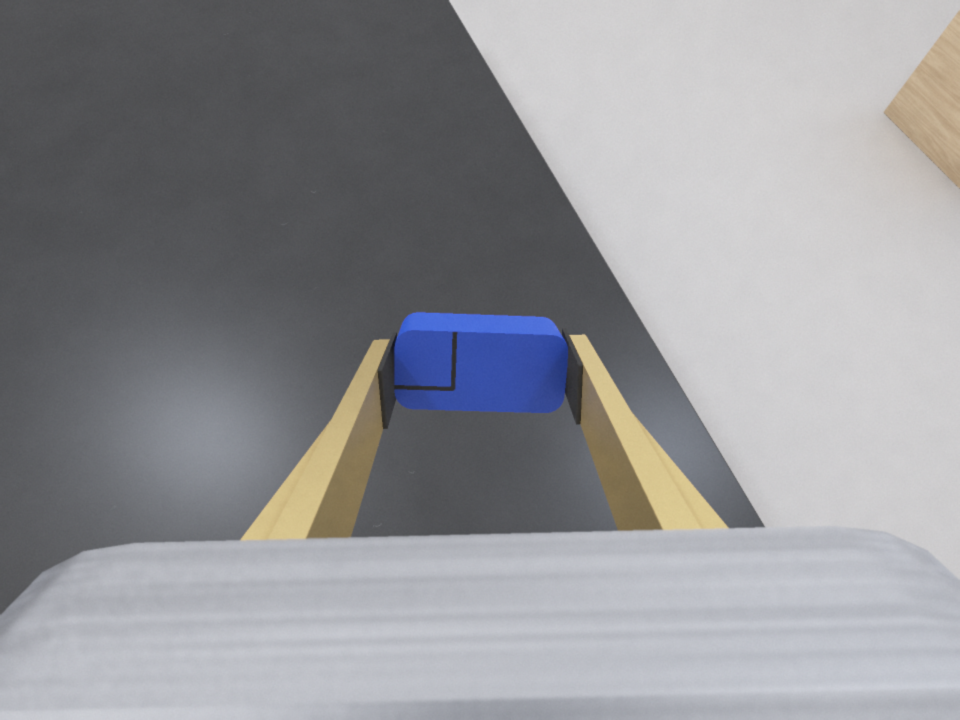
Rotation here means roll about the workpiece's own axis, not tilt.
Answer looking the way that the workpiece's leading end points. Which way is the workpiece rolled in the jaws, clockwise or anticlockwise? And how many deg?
clockwise, 4°
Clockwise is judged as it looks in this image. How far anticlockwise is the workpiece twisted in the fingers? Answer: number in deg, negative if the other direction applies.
-4
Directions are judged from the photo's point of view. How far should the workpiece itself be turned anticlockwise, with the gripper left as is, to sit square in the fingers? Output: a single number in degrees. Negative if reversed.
4
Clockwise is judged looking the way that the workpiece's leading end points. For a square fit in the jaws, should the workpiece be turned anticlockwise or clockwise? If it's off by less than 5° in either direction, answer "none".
none
